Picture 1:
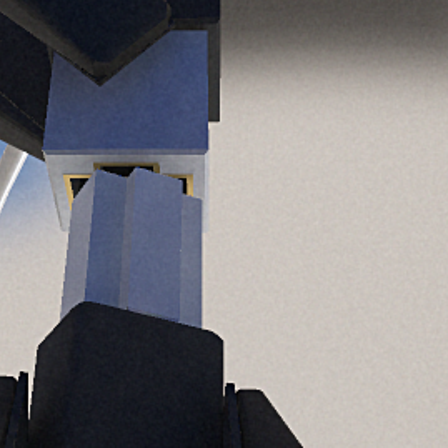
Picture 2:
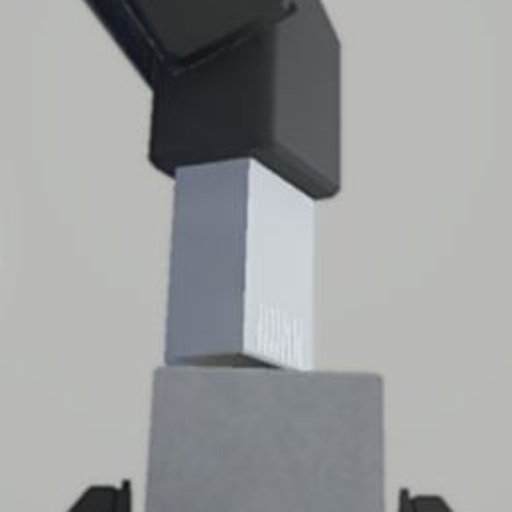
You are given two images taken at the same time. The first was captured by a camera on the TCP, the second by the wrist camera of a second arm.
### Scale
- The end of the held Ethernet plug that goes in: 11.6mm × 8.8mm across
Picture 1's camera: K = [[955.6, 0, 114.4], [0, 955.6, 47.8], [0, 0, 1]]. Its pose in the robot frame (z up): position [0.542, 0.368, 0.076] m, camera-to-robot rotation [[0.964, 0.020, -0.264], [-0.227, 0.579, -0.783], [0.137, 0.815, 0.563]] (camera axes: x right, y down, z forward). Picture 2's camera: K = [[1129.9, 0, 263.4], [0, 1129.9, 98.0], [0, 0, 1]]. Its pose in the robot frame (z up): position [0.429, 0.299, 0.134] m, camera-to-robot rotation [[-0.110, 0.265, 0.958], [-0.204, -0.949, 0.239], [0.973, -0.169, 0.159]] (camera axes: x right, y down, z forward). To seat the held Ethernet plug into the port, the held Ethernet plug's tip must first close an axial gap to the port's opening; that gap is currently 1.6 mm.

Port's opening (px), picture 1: (130, 195)
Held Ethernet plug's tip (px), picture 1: (136, 198)
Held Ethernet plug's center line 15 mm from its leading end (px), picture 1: (129, 338)
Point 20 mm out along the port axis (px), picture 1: (121, 384)
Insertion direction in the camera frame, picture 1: [0.05, -0.76, 0.65]
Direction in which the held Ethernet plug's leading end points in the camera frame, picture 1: [0.06, -0.76, 0.65]
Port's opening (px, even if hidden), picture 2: (267, 387)
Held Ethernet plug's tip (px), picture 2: (241, 367)
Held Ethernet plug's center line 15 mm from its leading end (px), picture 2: (247, 182)
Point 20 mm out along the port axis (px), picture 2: (274, 141)
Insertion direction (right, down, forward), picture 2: [-0.03, 0.92, -0.40]
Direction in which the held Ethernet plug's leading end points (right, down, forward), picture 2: [-0.03, 0.92, -0.39]
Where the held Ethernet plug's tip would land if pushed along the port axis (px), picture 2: (240, 388)
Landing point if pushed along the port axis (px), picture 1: (137, 185)

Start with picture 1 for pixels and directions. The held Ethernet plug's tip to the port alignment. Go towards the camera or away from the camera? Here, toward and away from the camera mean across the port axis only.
Away

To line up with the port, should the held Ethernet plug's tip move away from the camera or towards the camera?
Away

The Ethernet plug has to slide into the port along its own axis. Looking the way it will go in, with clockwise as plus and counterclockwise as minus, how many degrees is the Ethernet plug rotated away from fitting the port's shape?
+27°

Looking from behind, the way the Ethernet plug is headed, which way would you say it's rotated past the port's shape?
Clockwise.

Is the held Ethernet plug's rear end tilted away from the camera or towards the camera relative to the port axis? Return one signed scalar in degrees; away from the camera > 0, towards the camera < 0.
0
